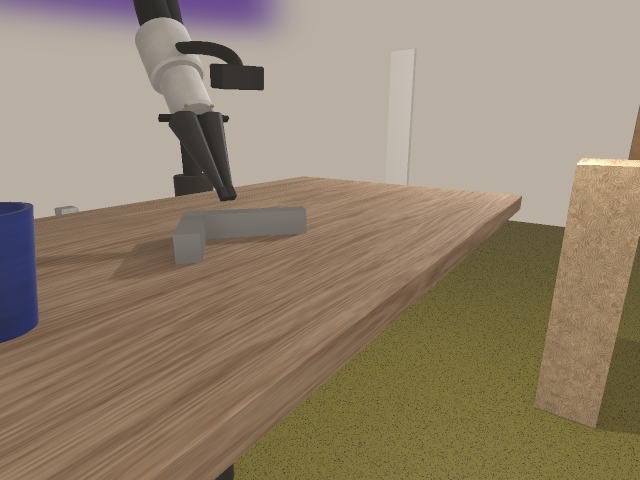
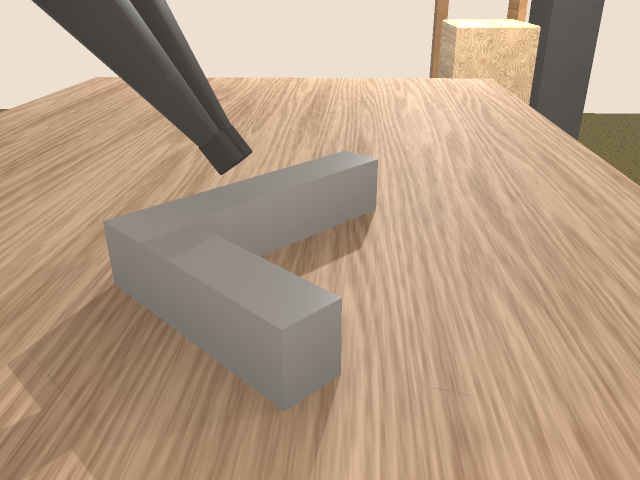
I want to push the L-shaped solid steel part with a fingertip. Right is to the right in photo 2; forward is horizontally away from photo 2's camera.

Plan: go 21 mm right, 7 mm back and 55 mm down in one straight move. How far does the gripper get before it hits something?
About 16 mm
